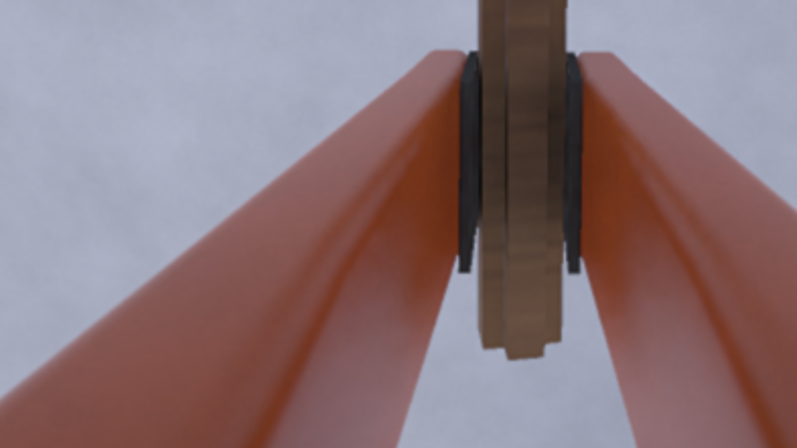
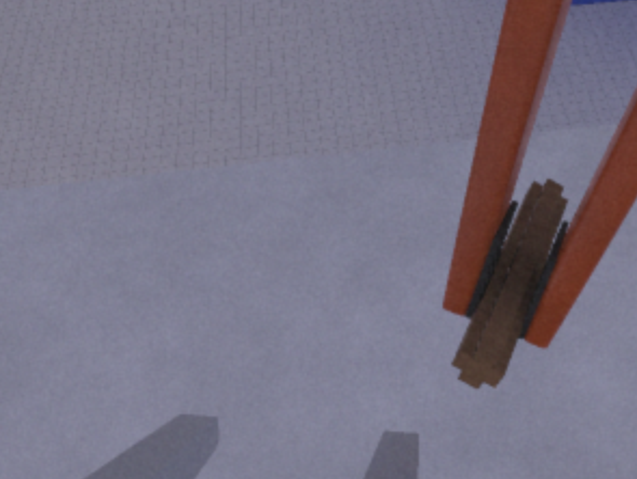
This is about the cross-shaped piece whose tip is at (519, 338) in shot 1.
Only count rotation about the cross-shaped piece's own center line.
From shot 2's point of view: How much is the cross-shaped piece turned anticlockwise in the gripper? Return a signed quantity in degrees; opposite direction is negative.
-10
